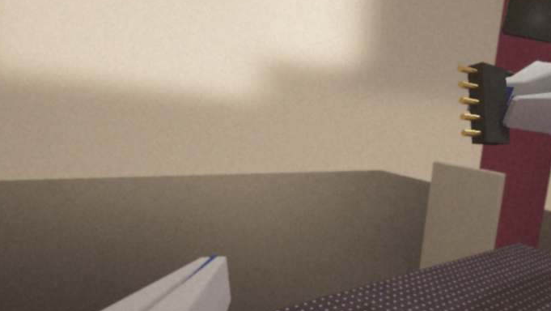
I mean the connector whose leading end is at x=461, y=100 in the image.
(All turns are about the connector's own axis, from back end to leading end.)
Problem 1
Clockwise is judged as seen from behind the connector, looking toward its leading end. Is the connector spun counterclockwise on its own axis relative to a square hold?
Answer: No
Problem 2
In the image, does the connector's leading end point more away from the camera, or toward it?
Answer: Toward
